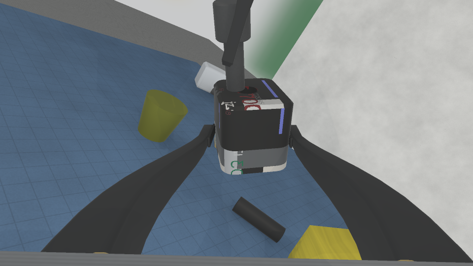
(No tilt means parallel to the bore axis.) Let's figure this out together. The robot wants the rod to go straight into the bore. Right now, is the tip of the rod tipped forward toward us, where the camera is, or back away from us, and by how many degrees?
Back away from us, 7 degrees.
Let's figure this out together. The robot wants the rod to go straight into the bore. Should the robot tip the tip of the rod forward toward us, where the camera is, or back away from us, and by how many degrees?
Forward toward us, 7 degrees.
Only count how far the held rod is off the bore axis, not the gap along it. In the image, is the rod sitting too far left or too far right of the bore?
Left
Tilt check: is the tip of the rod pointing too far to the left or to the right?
right
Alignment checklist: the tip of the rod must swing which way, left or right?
left
